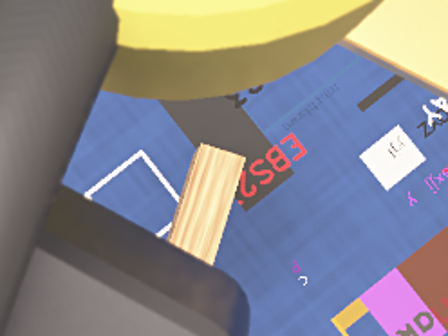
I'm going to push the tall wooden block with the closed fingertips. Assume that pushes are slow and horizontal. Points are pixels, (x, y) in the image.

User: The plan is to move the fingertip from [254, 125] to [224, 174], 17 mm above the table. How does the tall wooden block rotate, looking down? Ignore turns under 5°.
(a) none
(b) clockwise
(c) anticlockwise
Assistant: a

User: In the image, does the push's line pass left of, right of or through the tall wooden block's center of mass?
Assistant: Through it

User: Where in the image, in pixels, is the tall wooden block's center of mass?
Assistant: [197, 221]

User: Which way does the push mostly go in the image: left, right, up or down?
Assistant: down
